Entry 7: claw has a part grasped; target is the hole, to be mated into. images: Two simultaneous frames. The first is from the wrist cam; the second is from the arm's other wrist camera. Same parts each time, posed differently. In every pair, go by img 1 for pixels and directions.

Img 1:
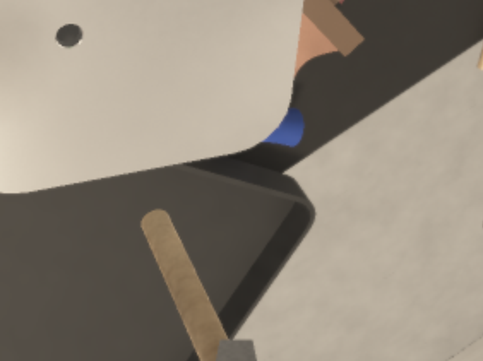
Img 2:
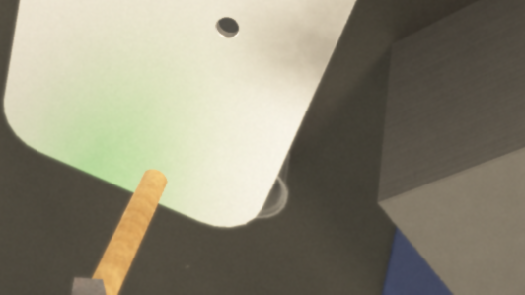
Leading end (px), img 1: (155, 221)
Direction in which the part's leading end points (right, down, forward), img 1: [-0.37, -0.48, 0.79]
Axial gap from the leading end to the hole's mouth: 60 mm

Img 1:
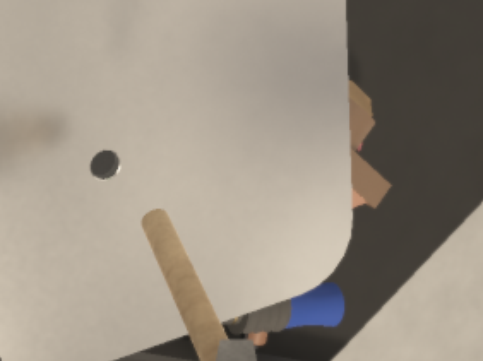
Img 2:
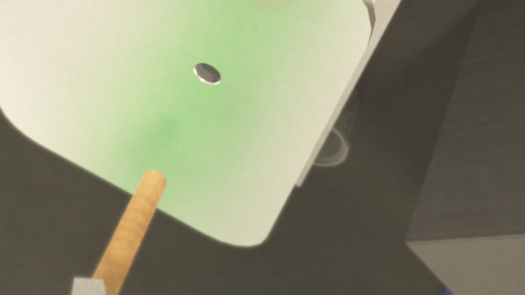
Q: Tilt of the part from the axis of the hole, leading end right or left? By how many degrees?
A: 5° right
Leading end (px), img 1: (154, 220)
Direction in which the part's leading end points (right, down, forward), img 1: [-0.37, -0.48, 0.79]
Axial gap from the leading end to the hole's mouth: 27 mm

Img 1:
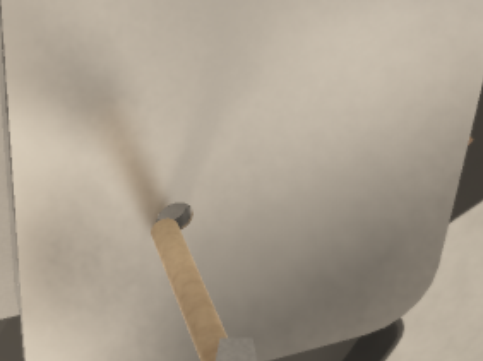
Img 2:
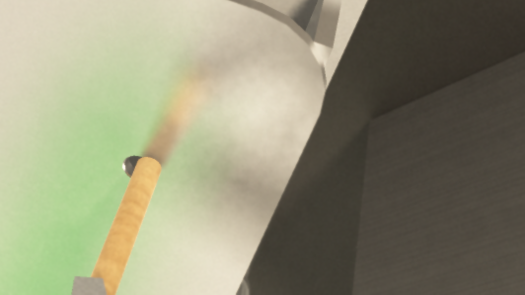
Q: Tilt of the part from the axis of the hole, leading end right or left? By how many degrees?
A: 1° right
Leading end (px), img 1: (164, 230)
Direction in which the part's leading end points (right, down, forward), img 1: [-0.33, -0.43, 0.84]
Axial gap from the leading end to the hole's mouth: 0 mm

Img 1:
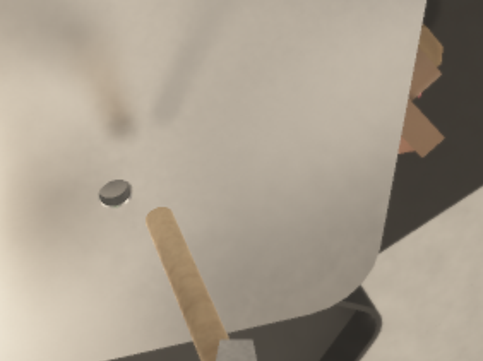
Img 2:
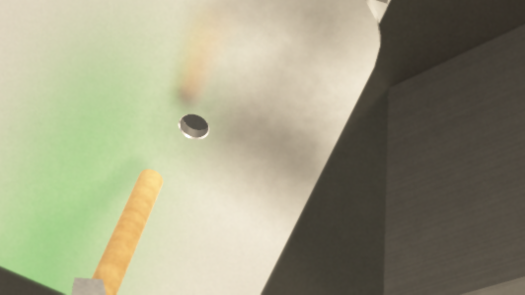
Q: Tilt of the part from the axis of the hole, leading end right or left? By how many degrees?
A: 1° left
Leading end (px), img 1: (159, 217)
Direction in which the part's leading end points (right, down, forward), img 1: [-0.35, -0.49, 0.79]
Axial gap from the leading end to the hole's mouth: 13 mm

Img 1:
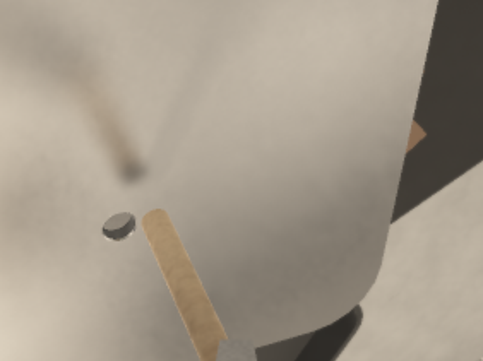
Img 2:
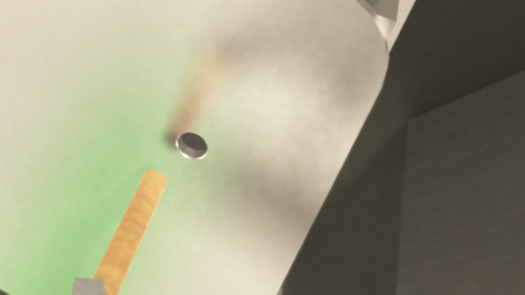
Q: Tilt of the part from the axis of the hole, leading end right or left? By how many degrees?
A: 1° right
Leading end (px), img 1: (154, 220)
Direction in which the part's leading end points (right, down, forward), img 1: [-0.37, -0.48, 0.79]
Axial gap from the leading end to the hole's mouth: 6 mm
